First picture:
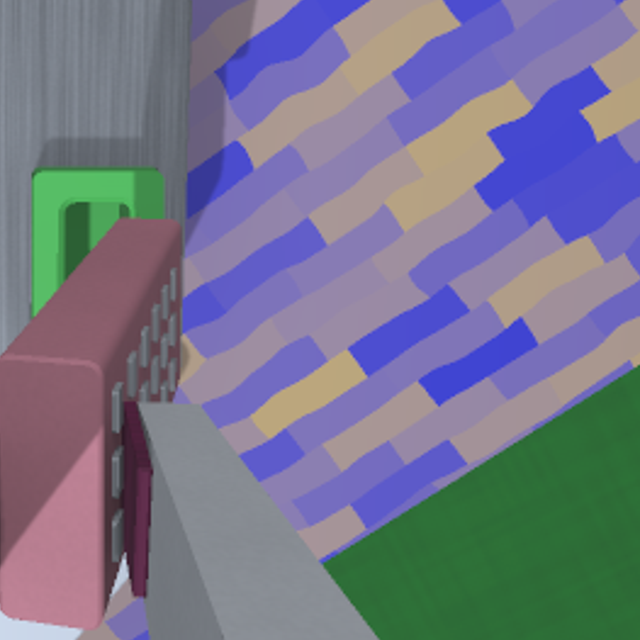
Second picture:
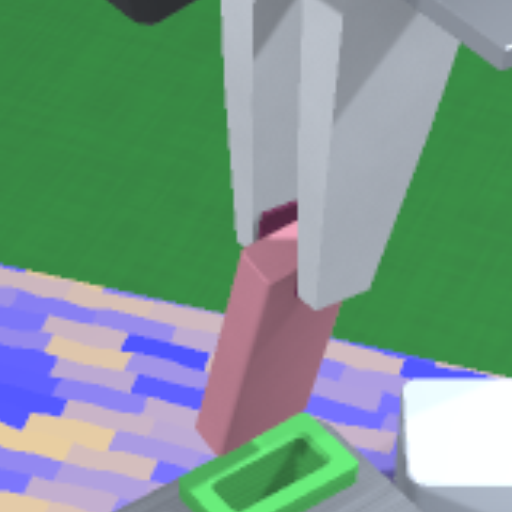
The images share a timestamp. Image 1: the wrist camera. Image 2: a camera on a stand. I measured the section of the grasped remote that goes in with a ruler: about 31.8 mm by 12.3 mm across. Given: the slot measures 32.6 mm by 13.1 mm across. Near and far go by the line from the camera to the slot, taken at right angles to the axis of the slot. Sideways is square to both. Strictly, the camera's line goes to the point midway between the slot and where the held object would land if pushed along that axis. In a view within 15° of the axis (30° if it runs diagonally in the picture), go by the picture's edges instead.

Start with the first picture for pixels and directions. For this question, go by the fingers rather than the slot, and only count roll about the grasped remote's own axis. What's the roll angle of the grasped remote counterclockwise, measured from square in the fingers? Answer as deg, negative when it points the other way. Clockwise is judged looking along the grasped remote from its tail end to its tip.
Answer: 1
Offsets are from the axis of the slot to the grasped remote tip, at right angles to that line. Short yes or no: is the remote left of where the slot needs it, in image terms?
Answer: No
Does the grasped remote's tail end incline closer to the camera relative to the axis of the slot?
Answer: yes
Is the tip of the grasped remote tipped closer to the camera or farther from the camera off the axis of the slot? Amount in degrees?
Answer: 7° farther
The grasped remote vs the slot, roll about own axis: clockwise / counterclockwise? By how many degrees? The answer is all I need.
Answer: 1° counterclockwise
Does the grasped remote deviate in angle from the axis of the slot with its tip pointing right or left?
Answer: right
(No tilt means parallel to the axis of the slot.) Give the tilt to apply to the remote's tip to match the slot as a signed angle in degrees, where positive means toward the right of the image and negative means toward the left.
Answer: -14°
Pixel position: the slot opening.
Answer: (96, 283)
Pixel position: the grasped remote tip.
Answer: (147, 302)
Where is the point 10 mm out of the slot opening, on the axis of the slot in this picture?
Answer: (101, 297)
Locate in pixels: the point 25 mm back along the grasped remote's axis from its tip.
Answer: (127, 340)
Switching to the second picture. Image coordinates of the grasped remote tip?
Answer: (251, 417)
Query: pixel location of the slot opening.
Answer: (269, 470)
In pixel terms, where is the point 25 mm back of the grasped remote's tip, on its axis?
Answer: (265, 369)
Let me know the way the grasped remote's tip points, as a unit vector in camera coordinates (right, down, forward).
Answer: [-0.13, 0.60, 0.79]
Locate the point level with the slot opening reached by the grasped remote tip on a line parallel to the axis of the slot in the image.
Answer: (250, 454)
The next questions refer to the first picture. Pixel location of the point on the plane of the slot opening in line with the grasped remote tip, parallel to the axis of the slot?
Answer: (137, 281)
